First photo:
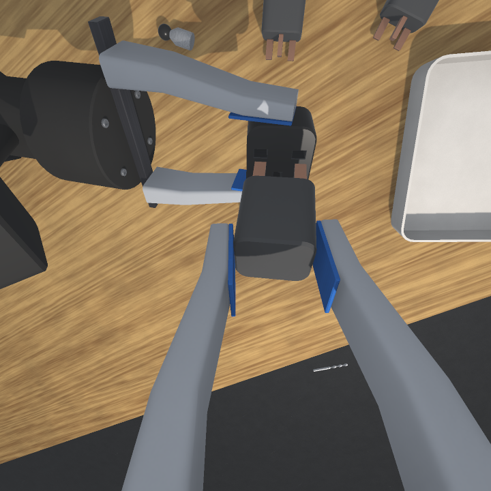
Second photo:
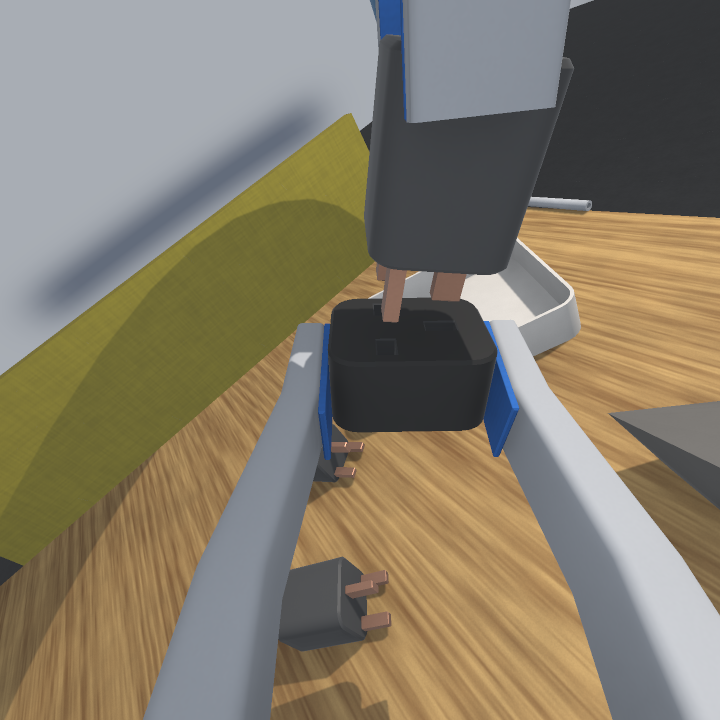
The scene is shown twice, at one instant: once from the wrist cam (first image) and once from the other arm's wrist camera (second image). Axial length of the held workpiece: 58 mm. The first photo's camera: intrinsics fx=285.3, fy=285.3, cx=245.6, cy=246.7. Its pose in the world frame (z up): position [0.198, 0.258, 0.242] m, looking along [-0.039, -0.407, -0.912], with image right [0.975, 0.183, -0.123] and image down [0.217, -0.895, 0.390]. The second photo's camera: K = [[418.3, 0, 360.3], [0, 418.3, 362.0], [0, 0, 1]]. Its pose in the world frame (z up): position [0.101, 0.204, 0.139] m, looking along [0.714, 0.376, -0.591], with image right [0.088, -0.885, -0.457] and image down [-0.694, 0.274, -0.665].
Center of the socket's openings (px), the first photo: [278, 168]
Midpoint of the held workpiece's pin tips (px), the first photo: [279, 178]
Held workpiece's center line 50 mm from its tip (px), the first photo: [273, 248]
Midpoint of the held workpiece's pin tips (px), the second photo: [418, 296]
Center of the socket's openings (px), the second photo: [415, 326]
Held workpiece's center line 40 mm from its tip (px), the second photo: [448, 144]
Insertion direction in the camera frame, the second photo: [0.01, 0.82, 0.58]
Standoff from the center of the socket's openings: 10 mm
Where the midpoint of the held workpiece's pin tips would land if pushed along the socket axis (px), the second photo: [416, 325]
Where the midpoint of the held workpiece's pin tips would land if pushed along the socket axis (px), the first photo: [278, 168]

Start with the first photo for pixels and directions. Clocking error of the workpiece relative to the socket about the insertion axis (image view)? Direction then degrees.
CCW 2 deg

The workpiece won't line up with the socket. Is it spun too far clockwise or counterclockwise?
It's spun 2° too far counterclockwise.

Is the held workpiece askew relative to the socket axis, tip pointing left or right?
Right

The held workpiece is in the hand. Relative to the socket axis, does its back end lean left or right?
Left

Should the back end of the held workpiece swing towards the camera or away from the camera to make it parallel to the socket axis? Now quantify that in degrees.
Towards, 5°

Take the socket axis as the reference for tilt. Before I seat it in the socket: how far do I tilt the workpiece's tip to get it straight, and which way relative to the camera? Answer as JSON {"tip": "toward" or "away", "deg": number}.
{"tip": "away", "deg": 5}
